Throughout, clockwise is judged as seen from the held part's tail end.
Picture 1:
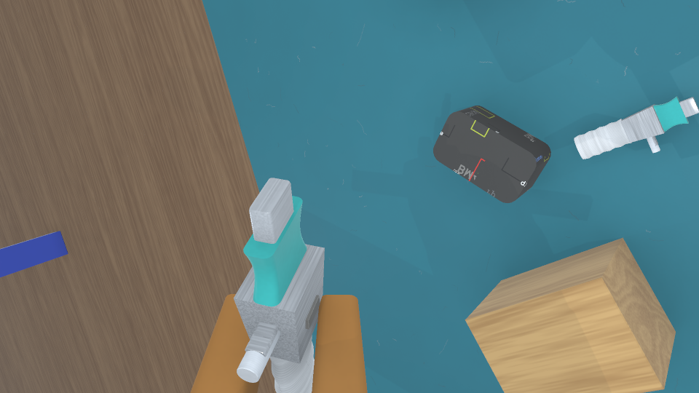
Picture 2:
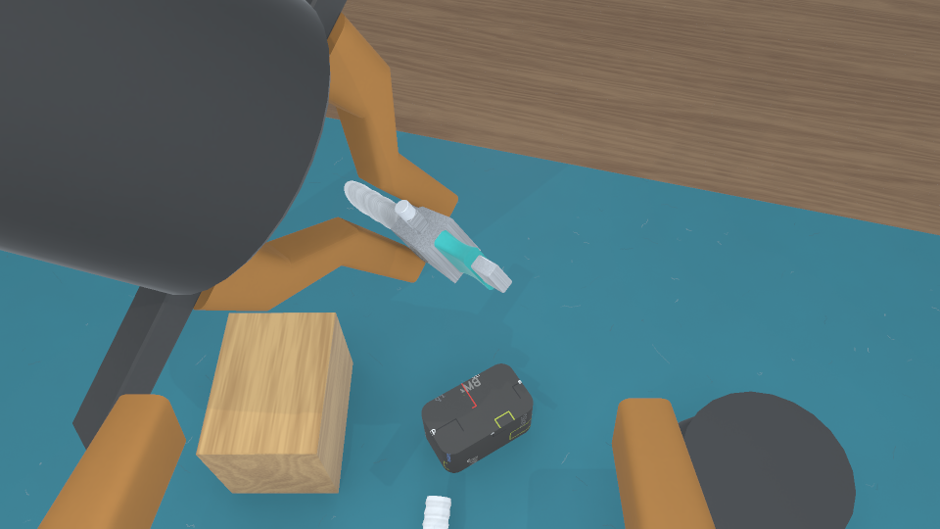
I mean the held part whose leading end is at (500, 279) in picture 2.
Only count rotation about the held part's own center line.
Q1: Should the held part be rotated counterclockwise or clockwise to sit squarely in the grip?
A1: clockwise
